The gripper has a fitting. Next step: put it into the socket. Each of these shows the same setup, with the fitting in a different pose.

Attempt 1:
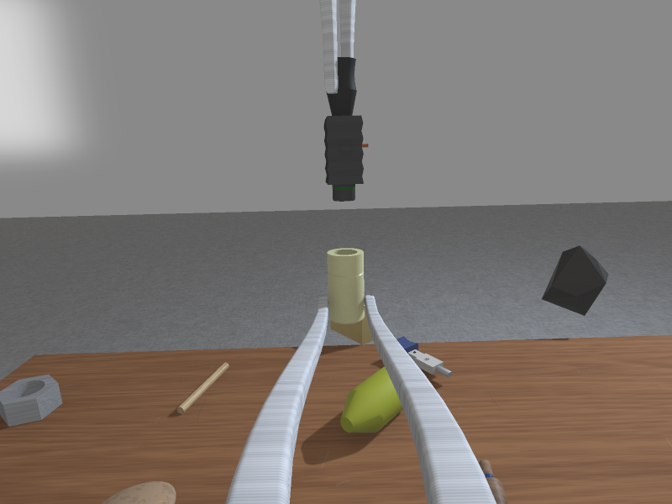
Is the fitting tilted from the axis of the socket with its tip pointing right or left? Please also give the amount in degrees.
0°
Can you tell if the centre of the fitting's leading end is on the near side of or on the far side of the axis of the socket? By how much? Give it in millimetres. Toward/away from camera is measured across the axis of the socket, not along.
0 mm

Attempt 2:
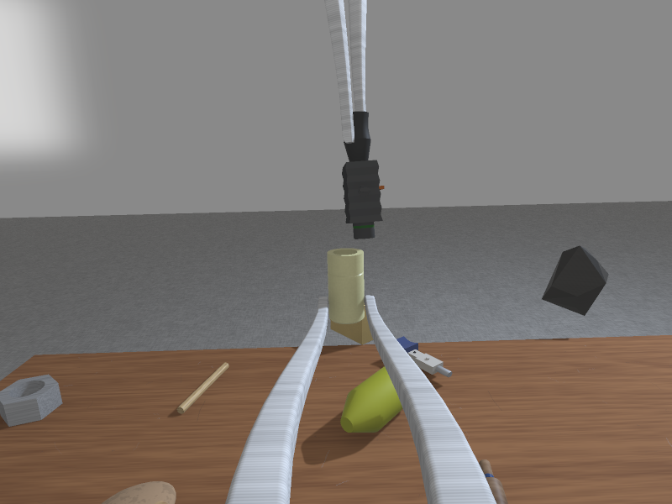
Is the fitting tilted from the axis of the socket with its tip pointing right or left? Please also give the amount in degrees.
Right, 3°
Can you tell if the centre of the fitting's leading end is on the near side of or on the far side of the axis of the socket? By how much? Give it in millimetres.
Far side, 9 mm

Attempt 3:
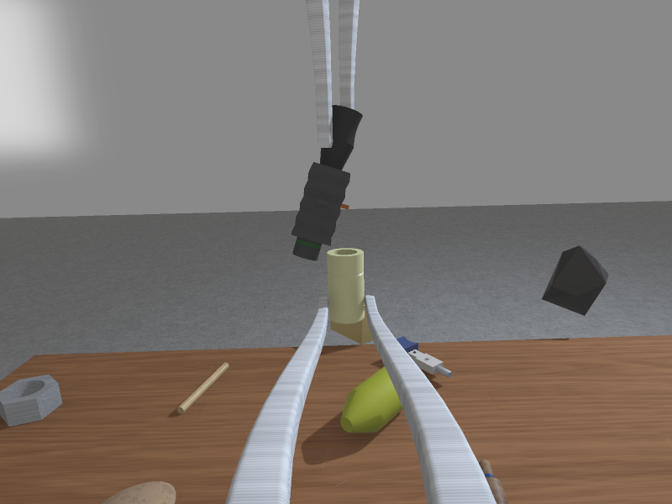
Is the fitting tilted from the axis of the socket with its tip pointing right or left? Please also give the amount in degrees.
Left, 18°
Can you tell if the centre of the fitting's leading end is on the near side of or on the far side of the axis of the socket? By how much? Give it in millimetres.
Near side, 24 mm

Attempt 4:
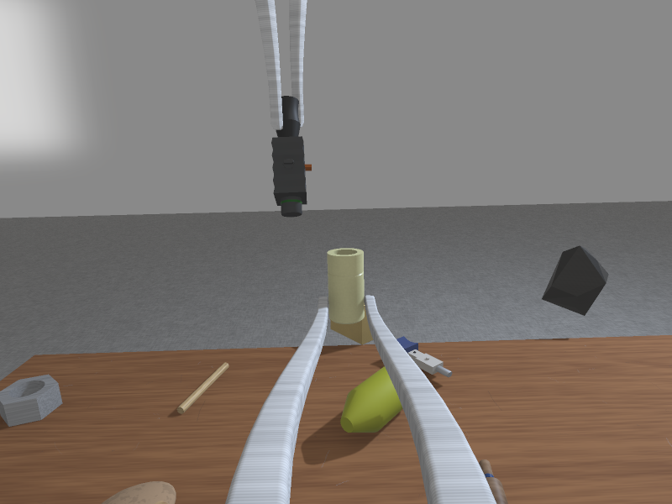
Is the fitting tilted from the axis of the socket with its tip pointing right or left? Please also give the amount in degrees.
Right, 1°
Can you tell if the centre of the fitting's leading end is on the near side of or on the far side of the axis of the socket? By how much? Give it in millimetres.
Far side, 13 mm

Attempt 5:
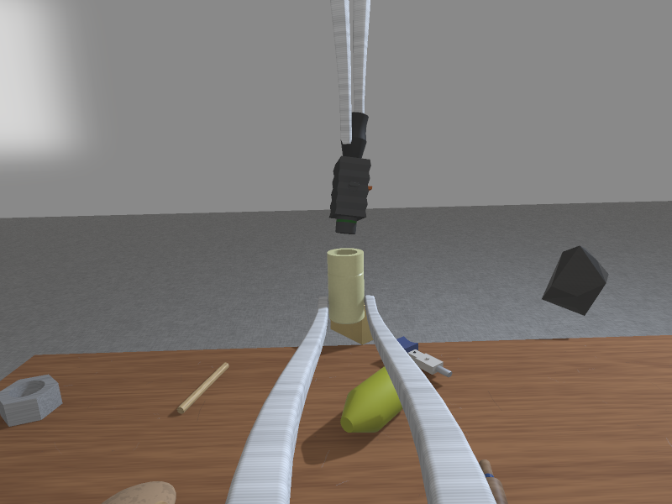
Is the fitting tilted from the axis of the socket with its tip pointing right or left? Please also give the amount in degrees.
Left, 6°
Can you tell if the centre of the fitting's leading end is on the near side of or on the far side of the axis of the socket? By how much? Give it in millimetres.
Far side, 14 mm

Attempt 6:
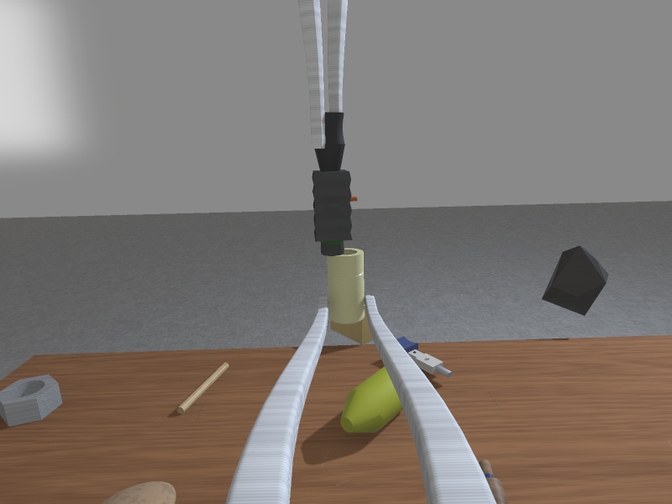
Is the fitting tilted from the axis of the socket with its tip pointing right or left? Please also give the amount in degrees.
0°
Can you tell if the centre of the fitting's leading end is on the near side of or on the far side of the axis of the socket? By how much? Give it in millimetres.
Near side, 9 mm
